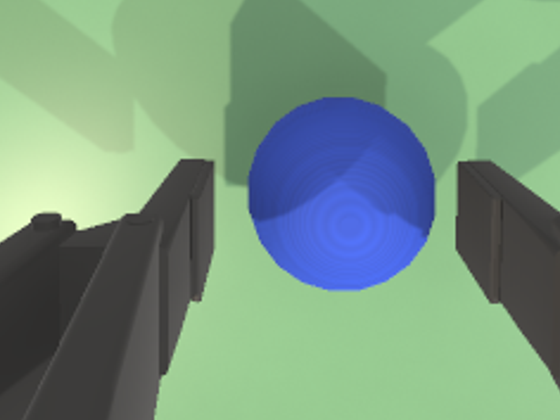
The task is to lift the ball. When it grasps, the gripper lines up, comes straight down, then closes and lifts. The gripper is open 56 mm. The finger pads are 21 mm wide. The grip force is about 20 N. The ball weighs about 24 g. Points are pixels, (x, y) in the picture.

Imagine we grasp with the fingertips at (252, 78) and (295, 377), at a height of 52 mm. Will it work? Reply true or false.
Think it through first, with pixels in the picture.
Way in: clear.
Between the pads: nothing. They close 10 mm short of it.
Answer: false
